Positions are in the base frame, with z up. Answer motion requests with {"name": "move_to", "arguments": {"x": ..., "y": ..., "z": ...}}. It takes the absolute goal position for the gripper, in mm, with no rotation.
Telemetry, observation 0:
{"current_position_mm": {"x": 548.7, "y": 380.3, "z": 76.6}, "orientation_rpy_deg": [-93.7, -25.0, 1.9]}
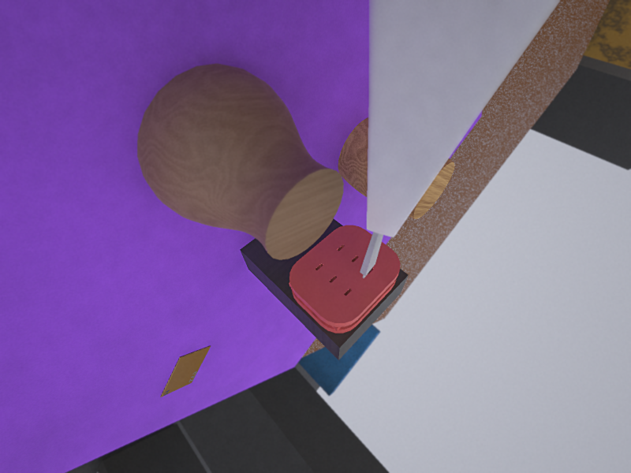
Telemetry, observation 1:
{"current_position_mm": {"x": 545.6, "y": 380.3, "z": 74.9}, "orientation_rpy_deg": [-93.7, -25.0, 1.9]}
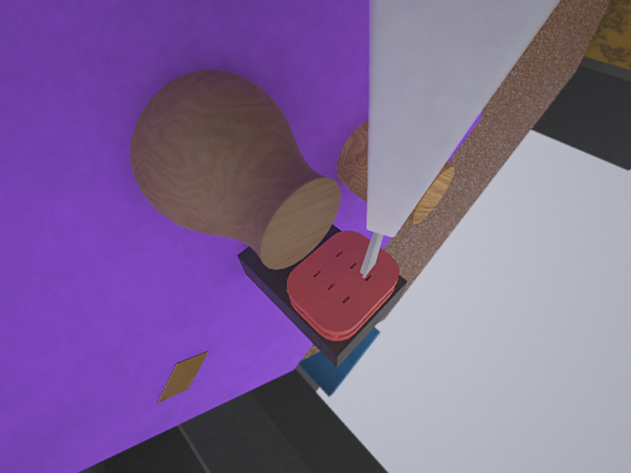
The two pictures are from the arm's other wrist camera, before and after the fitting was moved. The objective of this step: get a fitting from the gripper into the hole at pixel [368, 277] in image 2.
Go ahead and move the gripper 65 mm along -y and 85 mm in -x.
{"name": "move_to", "arguments": {"x": 460.6, "y": 315.3, "z": 74.9}}
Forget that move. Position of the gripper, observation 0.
{"x": 548.7, "y": 380.3, "z": 76.6}
